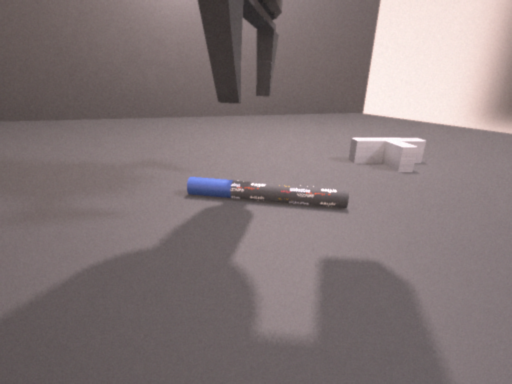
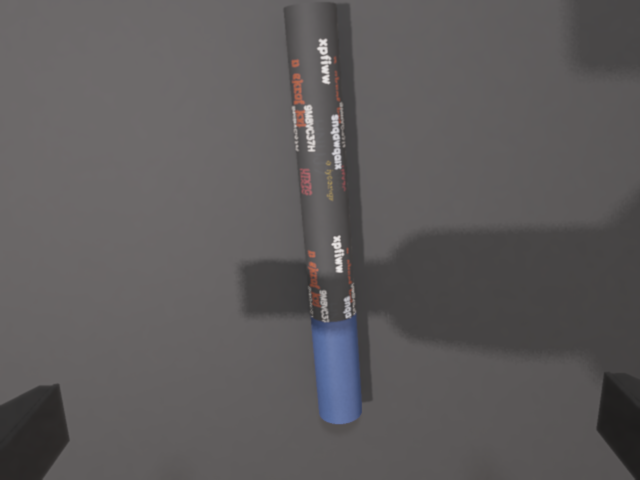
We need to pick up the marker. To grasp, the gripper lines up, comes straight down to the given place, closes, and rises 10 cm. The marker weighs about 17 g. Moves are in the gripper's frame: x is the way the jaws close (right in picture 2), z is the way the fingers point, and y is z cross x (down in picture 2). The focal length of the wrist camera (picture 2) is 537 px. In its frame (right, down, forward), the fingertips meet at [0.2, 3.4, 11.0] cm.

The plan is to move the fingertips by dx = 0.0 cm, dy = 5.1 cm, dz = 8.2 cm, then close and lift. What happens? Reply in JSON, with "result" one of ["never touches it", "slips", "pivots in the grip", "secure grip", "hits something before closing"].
{"result": "secure grip"}

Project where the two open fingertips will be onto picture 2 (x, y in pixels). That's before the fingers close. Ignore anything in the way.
[185, 402] and [475, 396]

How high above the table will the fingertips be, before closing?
0.5 cm

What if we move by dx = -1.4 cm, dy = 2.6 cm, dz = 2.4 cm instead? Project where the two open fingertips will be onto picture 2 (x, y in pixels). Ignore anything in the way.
[71, 444] and [488, 436]

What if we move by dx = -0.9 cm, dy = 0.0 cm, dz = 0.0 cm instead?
[21, 413] and [554, 401]

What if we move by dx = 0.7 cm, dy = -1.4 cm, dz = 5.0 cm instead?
[161, 265] and [543, 256]
